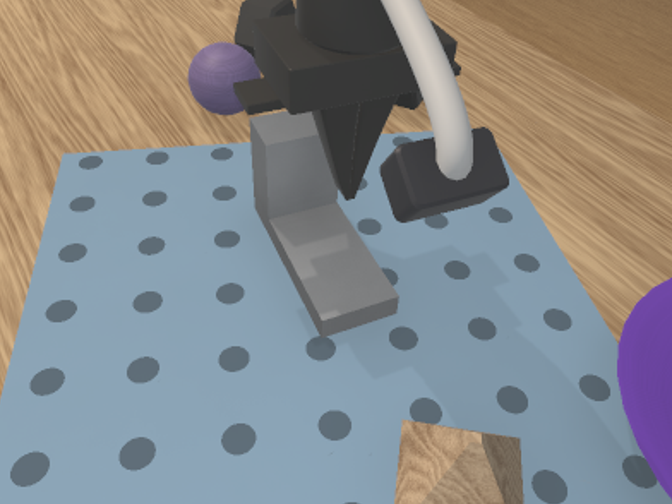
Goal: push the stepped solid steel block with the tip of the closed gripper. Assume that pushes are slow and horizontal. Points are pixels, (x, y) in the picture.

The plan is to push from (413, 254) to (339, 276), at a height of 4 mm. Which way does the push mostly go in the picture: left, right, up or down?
left

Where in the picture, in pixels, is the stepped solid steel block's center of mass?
(307, 205)

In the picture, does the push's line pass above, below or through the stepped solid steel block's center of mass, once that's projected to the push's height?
Below it

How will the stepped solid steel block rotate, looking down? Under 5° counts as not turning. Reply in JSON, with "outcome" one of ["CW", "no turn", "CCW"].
{"outcome": "CW"}
